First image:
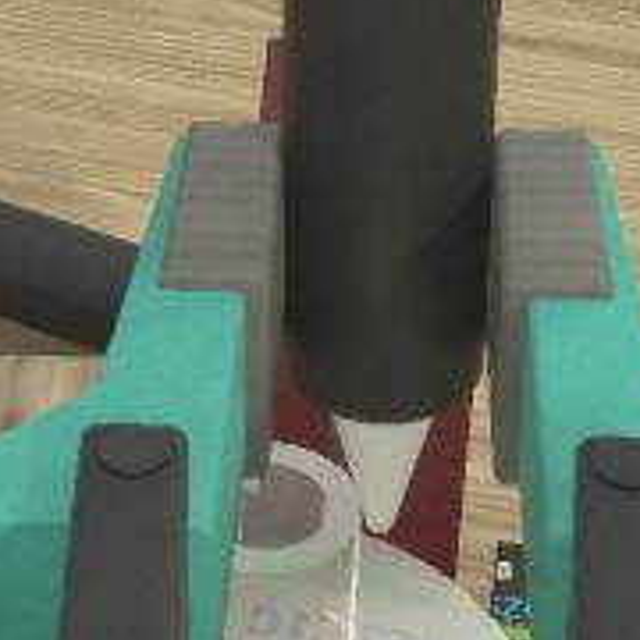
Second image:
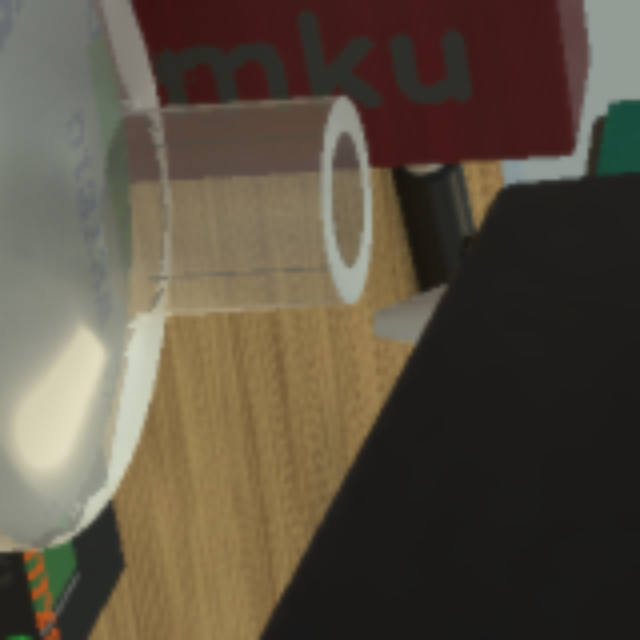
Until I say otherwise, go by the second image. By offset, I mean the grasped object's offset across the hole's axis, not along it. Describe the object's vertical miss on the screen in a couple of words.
Too far down
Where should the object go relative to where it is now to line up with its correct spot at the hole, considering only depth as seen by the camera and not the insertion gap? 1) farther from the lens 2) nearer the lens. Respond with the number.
2
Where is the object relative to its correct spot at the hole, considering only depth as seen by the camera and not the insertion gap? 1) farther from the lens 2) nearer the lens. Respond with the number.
1
